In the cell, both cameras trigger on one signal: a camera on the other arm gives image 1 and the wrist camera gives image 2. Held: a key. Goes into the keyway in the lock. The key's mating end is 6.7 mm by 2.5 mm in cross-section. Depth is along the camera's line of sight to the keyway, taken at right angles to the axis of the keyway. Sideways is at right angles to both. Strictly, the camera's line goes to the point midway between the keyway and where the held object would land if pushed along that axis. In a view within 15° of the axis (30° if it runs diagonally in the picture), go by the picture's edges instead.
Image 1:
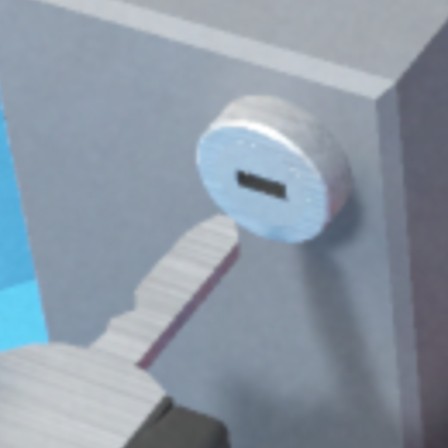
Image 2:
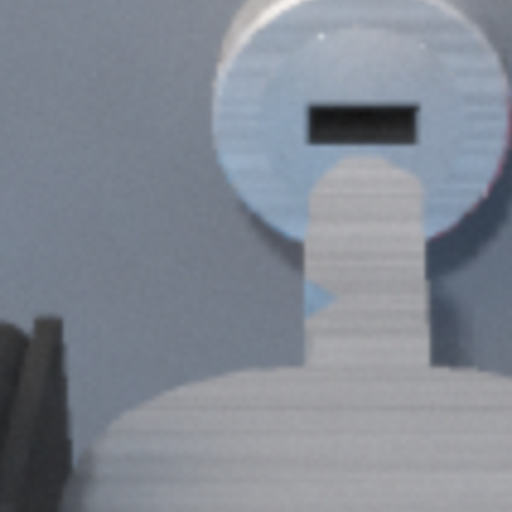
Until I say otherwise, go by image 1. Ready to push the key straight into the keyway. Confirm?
Yes. It's lined up and straight, so slide it straight in.
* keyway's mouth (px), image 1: (261, 184)
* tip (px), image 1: (228, 224)
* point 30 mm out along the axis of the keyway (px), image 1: (123, 349)
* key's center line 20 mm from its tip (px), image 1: (134, 335)
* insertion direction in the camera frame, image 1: [0.41, -0.55, 0.73]
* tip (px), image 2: (362, 177)
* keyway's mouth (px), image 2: (362, 124)
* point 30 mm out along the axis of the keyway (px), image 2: (362, 367)
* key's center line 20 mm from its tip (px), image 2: (362, 345)
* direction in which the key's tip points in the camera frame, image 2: [0.00, -0.50, 0.87]
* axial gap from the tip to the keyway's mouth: 7.7 mm
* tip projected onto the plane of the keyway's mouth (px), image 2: (362, 124)
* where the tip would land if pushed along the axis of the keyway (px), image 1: (261, 184)
